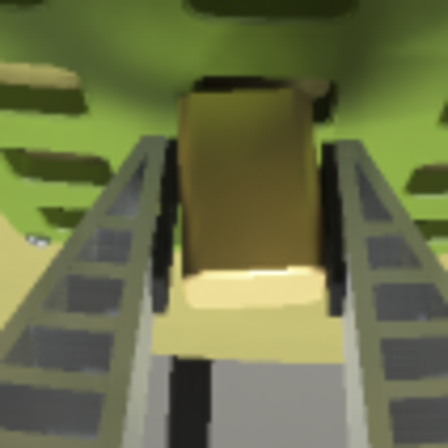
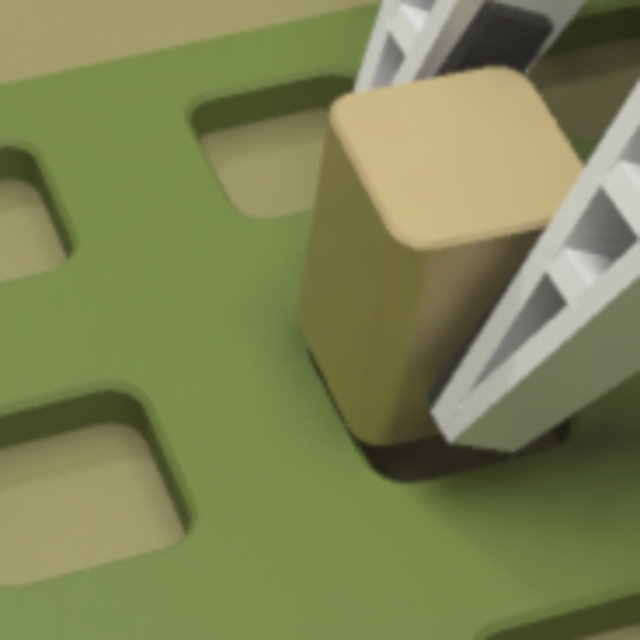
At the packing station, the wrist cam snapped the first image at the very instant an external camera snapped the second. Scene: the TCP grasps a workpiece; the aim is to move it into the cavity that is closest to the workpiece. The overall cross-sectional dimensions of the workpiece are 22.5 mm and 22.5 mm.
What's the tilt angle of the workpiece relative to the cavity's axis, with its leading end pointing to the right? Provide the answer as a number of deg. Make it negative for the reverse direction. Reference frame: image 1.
-5
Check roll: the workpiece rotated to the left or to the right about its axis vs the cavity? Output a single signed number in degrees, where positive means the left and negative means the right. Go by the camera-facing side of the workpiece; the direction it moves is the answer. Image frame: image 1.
0
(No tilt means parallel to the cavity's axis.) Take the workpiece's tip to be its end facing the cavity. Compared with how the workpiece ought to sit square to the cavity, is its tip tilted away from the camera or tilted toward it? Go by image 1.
Away from the camera
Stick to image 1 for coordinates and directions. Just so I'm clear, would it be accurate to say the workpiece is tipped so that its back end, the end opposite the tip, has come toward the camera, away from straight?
Yes
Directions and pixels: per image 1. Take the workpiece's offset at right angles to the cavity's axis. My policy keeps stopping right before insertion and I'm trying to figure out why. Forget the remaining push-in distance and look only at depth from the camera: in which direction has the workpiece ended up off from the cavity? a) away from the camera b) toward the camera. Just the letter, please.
a
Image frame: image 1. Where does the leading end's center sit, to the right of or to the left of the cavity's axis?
Left
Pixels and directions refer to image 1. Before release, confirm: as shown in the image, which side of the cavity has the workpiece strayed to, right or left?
Left
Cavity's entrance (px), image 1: [264, 105]
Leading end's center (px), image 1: [244, 116]
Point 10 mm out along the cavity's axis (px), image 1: [263, 159]
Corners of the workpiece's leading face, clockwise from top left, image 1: [179, 92], [308, 86], [301, 137], [186, 142]
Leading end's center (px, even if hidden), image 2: [415, 355]
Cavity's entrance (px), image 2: [441, 383]
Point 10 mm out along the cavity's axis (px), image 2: [448, 320]
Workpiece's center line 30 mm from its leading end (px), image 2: [460, 166]
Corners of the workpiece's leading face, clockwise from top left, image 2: [292, 304], [465, 268], [543, 409], [361, 449]
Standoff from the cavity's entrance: 1 mm
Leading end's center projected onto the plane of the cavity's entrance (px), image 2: [414, 364]
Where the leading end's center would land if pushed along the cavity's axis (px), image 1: [244, 108]
